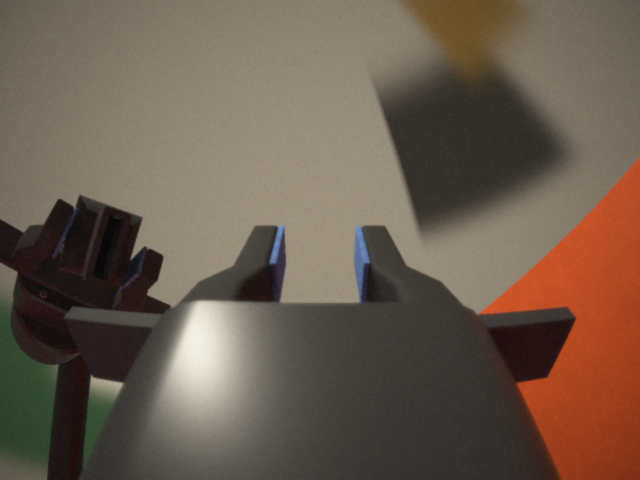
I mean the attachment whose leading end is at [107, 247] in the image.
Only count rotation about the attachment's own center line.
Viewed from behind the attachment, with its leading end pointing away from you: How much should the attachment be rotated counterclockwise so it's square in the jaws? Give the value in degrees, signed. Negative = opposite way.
10
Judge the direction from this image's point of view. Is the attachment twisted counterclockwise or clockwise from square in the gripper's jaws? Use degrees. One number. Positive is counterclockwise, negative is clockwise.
10
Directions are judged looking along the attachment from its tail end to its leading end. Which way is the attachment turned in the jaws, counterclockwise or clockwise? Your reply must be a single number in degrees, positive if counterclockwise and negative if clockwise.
-10
